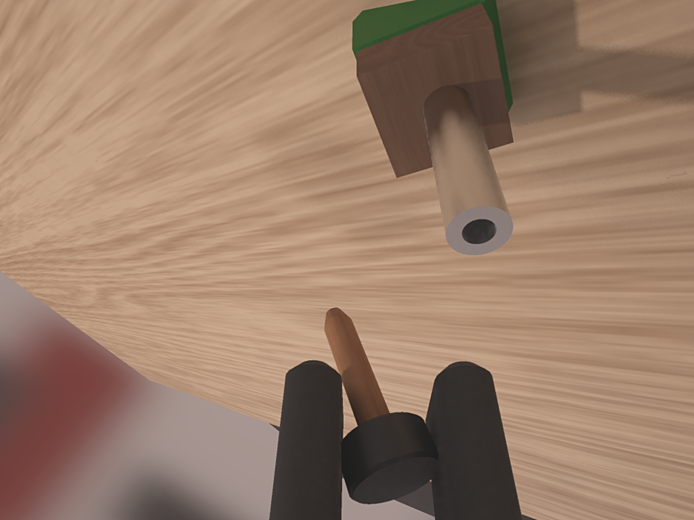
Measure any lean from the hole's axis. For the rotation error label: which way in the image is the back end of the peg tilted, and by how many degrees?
Right, 18°
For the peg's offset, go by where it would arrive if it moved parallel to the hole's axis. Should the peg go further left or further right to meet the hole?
right
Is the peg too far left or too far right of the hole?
left
